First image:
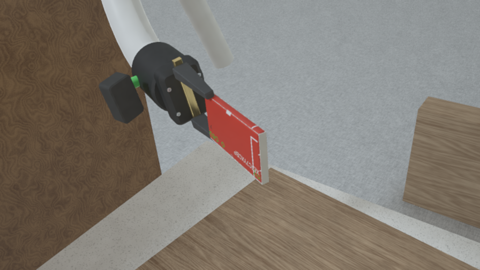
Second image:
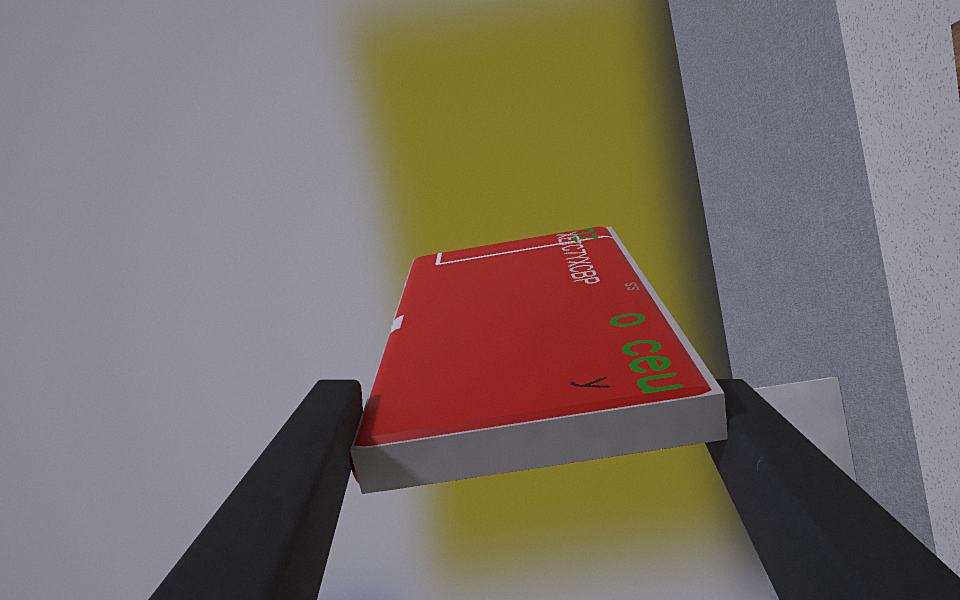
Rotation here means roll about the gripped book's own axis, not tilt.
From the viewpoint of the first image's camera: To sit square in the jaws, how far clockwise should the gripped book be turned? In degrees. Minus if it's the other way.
-9.9
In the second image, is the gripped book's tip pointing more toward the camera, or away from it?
away
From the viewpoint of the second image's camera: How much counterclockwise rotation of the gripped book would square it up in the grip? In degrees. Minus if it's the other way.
-9.9
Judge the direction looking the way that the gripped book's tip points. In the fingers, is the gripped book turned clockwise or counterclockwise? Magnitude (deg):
counterclockwise, 9.9 degrees
